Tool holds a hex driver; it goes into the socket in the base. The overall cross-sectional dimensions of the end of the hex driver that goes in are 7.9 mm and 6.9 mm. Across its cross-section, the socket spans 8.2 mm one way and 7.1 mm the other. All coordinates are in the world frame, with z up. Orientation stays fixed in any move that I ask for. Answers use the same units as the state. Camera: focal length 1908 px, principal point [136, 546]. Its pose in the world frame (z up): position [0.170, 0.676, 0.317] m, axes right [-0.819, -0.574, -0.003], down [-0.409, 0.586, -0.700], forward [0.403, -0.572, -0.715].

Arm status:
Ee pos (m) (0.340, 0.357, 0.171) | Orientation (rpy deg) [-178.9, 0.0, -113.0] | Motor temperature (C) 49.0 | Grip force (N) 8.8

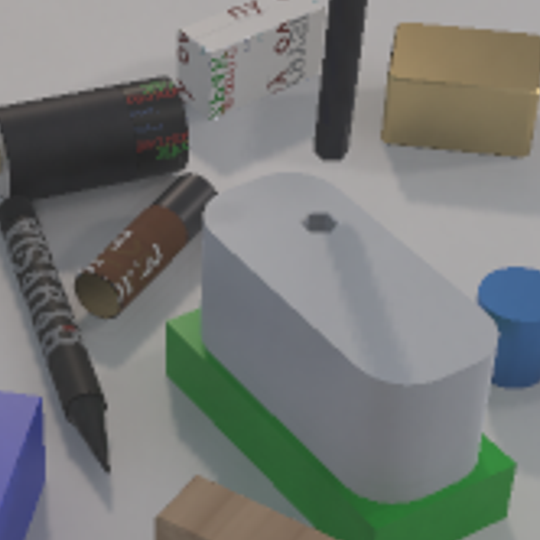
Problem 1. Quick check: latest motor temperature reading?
49.0 C
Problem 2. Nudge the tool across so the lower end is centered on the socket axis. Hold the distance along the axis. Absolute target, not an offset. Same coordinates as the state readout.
(0.335, 0.368, 0.171)
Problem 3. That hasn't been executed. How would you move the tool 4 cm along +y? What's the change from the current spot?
(0.000, 0.040, 0.000)
